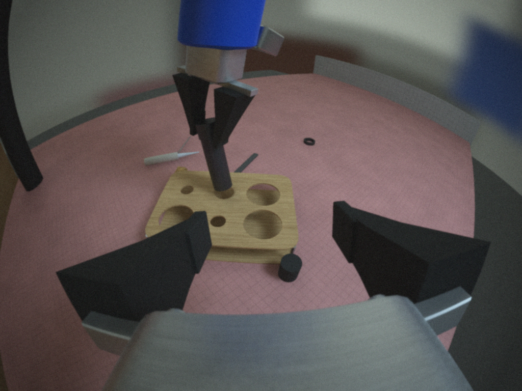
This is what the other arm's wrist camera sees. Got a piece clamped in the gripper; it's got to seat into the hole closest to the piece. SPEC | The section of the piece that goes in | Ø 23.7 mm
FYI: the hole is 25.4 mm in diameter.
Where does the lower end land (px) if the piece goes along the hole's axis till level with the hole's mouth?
(223, 192)

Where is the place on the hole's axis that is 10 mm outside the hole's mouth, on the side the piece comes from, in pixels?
(223, 185)

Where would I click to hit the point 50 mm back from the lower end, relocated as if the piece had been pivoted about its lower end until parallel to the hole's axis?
(220, 150)

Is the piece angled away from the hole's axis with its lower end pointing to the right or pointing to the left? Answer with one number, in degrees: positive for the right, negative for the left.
9

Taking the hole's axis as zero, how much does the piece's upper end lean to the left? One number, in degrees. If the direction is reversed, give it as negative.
9

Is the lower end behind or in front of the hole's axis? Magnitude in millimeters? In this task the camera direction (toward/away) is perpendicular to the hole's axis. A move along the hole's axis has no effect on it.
in front, 1.5 mm

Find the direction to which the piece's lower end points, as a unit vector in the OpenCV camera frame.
[0.13, 0.81, 0.57]

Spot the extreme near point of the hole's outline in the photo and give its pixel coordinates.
(224, 198)

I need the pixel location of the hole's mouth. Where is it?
(224, 191)

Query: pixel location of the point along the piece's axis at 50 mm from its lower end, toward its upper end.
(213, 148)

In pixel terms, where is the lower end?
(223, 185)

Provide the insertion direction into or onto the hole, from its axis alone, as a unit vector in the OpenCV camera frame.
[-0.05, 0.74, 0.67]

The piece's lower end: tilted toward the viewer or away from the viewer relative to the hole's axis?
toward

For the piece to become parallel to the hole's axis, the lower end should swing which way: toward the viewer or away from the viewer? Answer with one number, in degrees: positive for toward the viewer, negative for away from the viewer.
-9
